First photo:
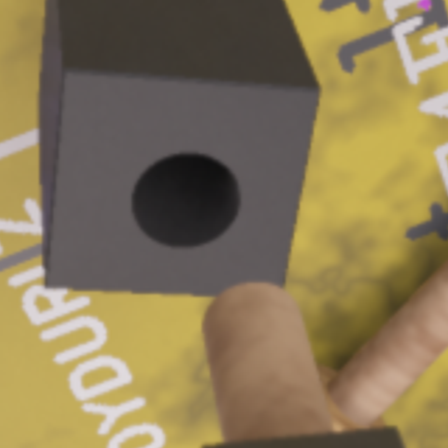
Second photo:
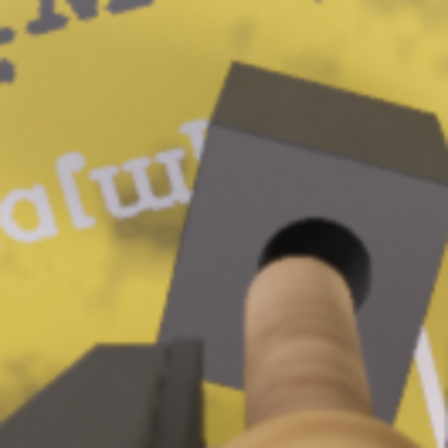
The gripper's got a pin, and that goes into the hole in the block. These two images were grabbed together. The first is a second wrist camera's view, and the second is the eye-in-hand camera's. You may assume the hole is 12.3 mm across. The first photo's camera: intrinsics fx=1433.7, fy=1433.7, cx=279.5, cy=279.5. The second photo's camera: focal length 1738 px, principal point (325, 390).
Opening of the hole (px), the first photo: (186, 201)
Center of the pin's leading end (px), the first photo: (251, 323)
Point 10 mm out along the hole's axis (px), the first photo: (195, 247)
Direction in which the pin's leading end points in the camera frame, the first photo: [-0.16, -0.57, 0.80]
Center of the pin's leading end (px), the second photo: (298, 308)
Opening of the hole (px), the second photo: (314, 273)
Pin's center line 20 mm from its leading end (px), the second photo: (304, 375)
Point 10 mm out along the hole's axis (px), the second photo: (314, 298)
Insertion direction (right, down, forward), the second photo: [0.00, -0.31, 0.95]
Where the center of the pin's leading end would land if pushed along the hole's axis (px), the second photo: (302, 239)
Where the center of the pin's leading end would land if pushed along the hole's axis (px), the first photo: (217, 185)
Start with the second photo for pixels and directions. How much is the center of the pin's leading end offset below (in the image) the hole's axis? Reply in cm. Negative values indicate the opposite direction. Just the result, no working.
-0.4
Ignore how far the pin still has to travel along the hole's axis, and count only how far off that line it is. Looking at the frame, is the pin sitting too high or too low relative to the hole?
Too high
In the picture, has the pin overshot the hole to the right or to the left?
It has overshot to the left.
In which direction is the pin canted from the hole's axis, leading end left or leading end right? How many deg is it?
2° left
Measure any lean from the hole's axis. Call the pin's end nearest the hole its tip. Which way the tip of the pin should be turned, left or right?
It should be turned to the right.
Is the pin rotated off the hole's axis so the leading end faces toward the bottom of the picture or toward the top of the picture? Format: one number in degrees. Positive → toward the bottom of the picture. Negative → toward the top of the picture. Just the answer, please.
0
